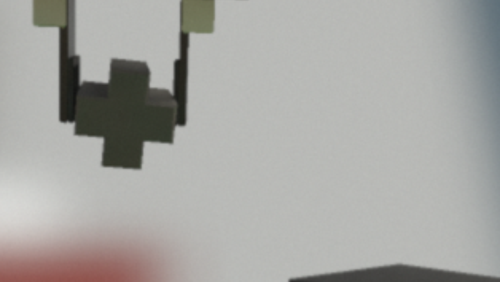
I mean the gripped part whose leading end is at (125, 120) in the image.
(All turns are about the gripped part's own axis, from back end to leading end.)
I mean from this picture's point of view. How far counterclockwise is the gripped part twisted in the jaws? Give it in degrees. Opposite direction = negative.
-4.4
